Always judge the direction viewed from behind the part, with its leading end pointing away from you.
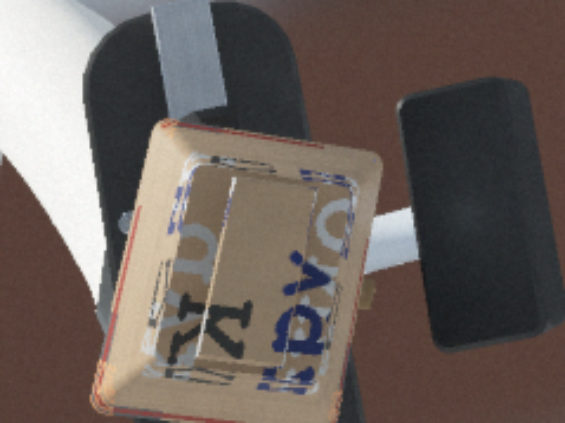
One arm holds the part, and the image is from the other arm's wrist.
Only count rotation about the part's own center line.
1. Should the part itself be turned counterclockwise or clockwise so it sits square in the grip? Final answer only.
clockwise
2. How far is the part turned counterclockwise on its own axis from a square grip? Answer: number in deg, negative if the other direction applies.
22
